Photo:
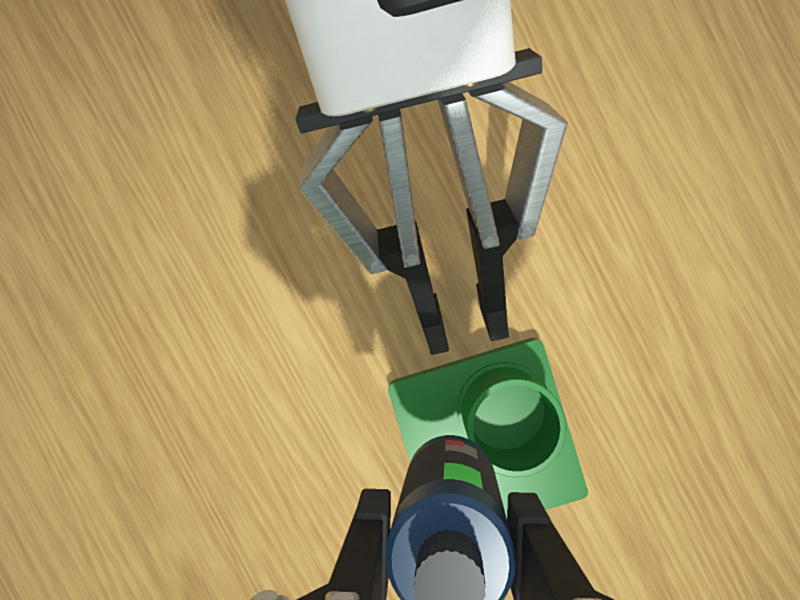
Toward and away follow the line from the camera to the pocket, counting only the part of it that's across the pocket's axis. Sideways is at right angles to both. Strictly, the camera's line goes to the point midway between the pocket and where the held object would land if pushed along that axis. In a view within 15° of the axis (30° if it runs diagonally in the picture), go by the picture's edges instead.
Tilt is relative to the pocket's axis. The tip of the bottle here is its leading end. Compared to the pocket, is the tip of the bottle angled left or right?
Right.

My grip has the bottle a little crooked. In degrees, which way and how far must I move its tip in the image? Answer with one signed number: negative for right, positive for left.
2°

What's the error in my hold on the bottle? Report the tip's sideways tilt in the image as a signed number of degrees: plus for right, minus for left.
2°

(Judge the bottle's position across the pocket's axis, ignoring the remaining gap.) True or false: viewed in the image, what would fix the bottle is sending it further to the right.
True

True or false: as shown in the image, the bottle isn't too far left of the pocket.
False

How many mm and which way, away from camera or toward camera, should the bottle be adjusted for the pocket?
1.8 mm toward the camera.

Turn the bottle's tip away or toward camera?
toward

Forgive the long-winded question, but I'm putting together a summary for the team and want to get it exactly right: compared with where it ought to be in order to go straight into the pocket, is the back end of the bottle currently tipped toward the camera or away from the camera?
Toward

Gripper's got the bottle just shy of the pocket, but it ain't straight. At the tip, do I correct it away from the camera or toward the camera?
Toward
